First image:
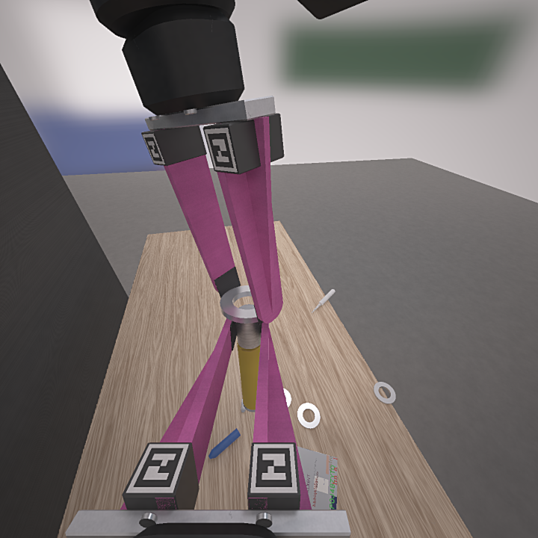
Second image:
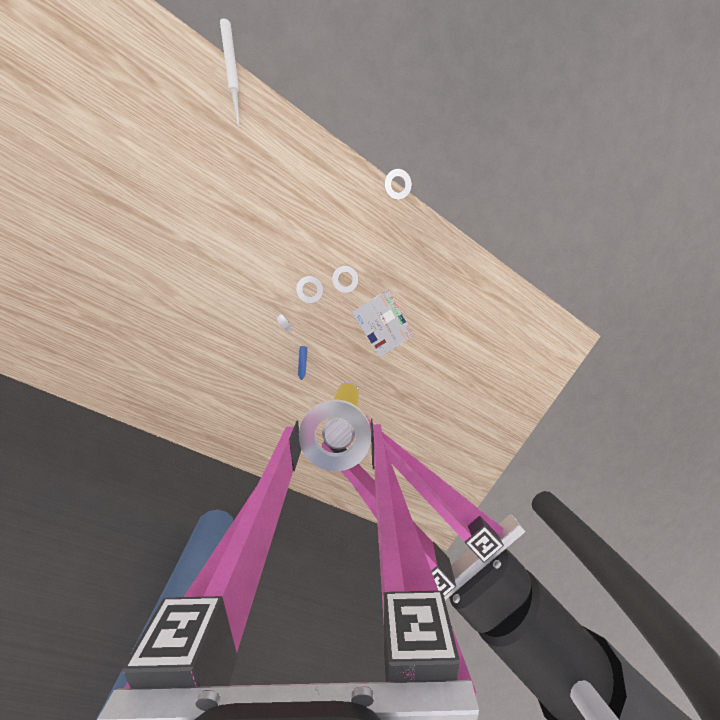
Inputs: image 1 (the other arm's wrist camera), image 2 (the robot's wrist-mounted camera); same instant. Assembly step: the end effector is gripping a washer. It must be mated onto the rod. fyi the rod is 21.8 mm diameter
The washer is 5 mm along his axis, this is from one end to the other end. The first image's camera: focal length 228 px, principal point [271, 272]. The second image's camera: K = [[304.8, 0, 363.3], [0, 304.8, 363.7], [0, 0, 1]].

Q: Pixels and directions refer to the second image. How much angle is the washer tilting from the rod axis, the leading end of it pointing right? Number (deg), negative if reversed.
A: 0
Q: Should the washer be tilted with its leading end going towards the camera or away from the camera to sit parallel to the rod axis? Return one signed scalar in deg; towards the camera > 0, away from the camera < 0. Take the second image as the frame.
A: 0
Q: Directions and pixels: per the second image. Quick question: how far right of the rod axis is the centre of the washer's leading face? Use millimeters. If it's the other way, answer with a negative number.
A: -1.7
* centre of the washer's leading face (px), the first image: [248, 305]
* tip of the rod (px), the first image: [248, 310]
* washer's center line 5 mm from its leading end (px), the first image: [248, 299]
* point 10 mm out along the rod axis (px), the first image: [247, 300]
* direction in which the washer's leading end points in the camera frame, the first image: [0.00, 0.88, 0.47]
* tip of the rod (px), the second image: [338, 434]
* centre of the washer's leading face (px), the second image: [335, 434]
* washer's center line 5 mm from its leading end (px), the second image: [334, 436]
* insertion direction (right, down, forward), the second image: [0.00, -0.13, 0.99]
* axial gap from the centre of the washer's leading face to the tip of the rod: 4.1 mm
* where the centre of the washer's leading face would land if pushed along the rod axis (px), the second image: [336, 431]
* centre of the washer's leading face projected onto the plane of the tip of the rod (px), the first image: [249, 309]
